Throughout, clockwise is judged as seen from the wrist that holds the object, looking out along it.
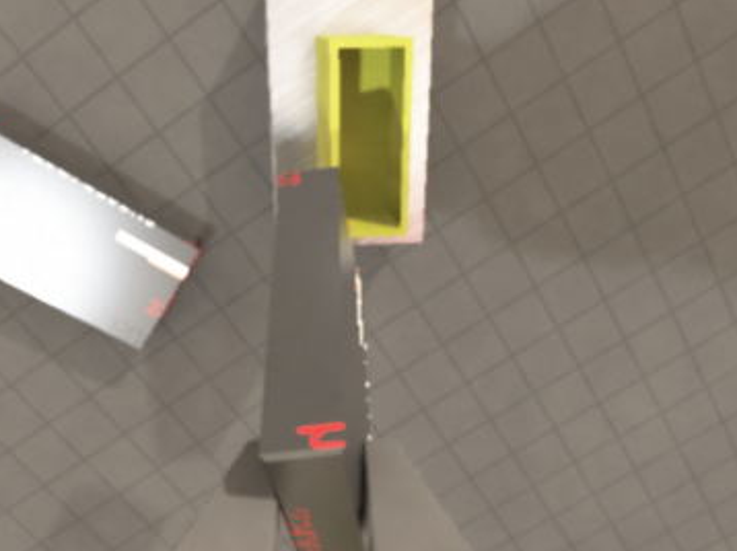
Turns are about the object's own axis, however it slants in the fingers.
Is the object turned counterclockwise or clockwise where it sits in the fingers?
counterclockwise
